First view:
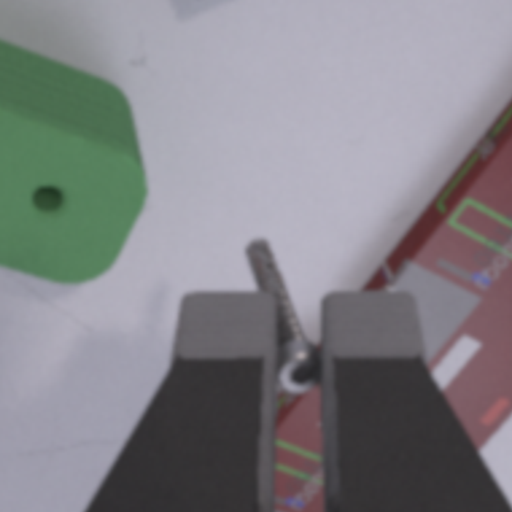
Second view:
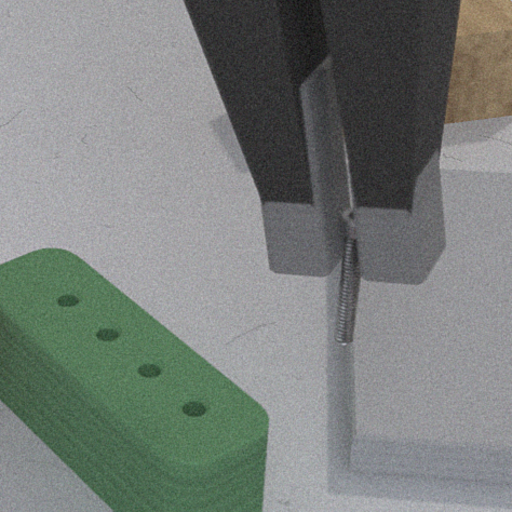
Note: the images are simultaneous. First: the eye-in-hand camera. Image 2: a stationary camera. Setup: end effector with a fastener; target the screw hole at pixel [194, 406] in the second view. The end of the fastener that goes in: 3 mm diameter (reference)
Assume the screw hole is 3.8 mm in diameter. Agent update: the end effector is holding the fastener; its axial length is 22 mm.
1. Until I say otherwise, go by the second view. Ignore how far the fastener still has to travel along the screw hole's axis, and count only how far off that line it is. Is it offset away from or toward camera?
Toward
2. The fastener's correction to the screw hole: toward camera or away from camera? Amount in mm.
Away from camera, 5 mm.
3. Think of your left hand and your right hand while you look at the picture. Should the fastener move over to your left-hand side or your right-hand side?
It should move over to the left-hand side.
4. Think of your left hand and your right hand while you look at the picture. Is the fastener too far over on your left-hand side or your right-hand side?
It's too far over on the right-hand side.
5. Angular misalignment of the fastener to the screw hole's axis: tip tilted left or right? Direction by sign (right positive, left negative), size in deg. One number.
0
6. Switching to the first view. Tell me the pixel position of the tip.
(258, 248)
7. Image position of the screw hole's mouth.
(48, 201)
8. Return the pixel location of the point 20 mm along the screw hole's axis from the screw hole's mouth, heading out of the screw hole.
(53, 295)
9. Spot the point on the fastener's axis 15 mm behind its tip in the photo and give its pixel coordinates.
(286, 330)
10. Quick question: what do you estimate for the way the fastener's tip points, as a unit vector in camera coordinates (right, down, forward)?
[-0.21, -0.51, 0.83]
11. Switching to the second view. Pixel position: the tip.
(344, 339)
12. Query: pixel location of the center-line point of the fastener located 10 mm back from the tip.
(349, 284)
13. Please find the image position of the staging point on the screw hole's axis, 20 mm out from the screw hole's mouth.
(198, 304)
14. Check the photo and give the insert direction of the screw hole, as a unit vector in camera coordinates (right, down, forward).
[0.01, 0.84, 0.54]
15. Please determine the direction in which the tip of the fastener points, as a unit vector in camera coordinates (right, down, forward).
[0.01, 0.84, 0.54]
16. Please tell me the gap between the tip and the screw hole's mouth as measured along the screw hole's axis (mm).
19 mm
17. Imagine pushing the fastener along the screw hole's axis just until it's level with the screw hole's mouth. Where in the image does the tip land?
(333, 439)
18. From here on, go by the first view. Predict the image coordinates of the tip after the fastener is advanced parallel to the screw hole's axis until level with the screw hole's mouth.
(229, 165)
